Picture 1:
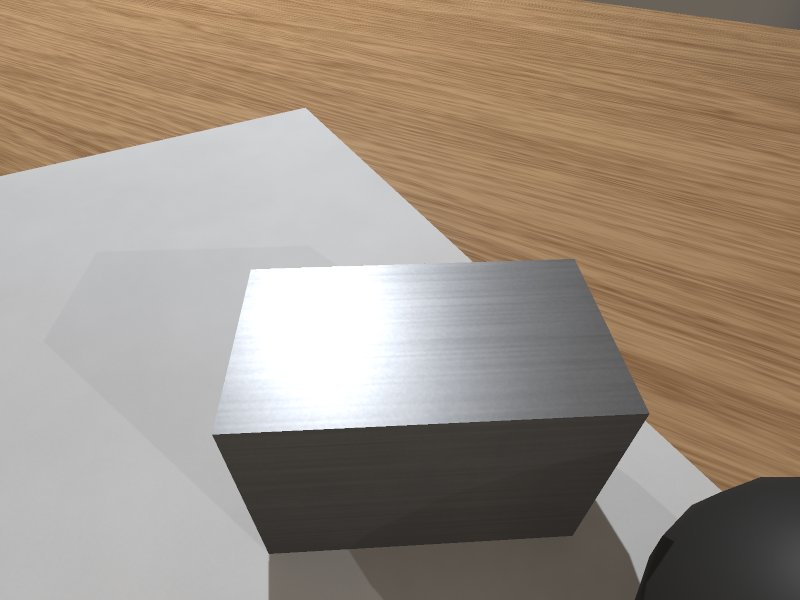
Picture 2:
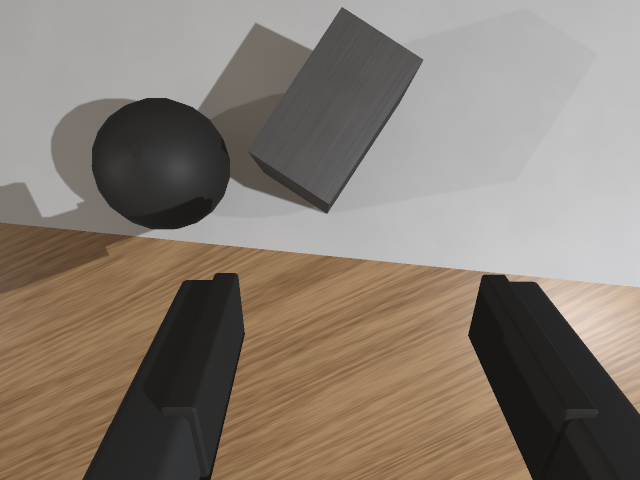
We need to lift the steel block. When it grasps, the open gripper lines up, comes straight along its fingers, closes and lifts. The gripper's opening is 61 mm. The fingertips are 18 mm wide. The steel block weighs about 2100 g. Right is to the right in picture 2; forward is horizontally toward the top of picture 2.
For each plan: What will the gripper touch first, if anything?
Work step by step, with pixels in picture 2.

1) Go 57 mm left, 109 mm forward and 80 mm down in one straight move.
Path of the gripper's tip: [358, 305] to [217, 42]
Height above the table: 163 mm to 83 mm
Nothing is in the way.
Answer: Nothing
